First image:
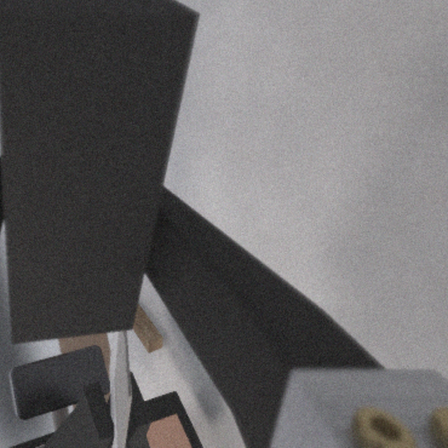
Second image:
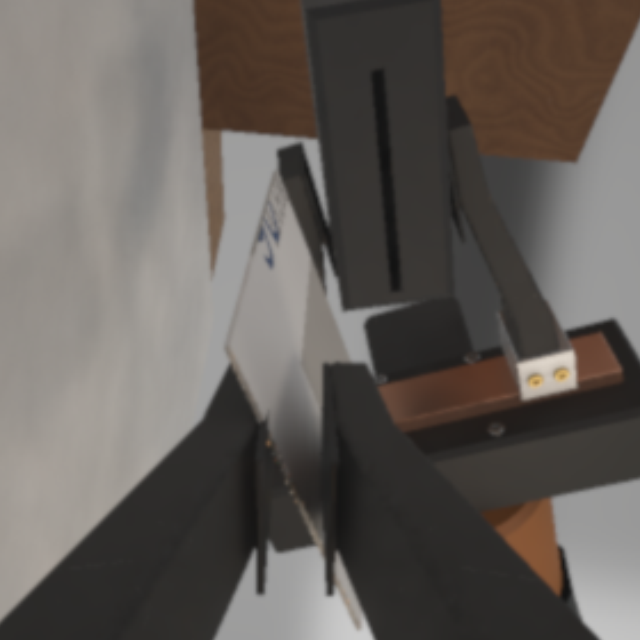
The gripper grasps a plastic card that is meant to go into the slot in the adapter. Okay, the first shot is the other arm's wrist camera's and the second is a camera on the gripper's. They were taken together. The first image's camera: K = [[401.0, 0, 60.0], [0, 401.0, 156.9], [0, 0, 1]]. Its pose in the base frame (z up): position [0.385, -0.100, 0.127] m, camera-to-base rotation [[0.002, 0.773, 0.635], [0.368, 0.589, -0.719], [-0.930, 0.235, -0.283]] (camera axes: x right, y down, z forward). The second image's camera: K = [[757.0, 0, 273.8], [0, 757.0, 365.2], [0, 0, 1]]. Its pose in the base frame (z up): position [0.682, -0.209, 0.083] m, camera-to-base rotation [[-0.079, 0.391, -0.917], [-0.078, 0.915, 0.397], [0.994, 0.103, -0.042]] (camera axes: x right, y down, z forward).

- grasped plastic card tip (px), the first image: [123, 307]
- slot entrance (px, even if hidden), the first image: [56, 247]
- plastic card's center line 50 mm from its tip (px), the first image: [116, 388]
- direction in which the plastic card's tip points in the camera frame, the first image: [-0.03, -0.83, -0.55]
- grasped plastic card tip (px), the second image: [315, 274]
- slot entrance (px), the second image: [387, 188]
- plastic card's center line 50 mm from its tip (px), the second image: [308, 378]
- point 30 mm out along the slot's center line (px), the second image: [404, 226]
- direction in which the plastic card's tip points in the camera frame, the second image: [0.07, -0.49, 0.87]
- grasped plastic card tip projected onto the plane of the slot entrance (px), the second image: [313, 252]
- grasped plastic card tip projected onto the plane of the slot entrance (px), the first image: [129, 275]
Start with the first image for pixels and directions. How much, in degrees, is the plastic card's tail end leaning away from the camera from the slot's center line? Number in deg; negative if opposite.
1
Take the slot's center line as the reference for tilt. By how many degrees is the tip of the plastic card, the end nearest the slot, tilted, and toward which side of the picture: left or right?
3° to the left
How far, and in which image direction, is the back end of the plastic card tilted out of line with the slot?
3° to the right
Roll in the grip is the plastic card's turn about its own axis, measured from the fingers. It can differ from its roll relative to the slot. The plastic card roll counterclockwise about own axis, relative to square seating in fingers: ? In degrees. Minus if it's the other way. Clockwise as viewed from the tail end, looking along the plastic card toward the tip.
21
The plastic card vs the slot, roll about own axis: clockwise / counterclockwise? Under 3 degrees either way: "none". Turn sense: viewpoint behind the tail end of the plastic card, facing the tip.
counterclockwise
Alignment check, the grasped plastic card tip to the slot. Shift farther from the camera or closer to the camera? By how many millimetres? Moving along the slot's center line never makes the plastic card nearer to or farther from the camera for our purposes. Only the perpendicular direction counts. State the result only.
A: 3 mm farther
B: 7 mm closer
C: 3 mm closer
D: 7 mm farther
D
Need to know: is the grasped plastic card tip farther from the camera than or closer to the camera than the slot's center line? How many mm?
closer, 7 mm
